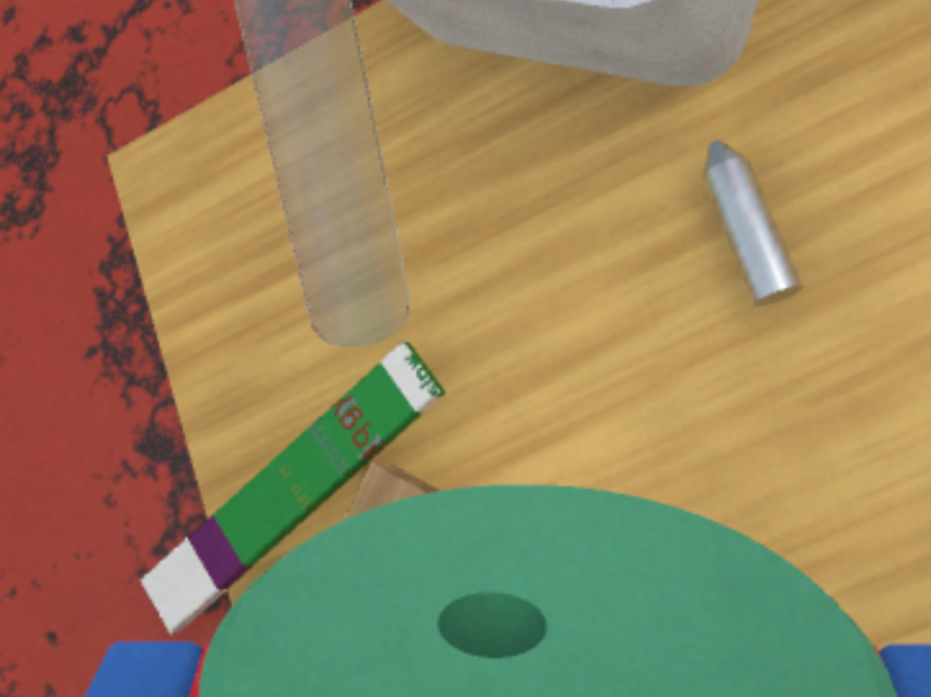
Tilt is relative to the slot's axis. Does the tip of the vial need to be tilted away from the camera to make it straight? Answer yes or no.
no

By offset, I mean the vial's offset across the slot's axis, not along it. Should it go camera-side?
Yes.

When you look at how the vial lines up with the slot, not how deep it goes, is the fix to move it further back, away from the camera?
No

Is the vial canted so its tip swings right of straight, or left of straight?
Right

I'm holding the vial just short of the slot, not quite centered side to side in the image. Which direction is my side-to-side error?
Leftward.
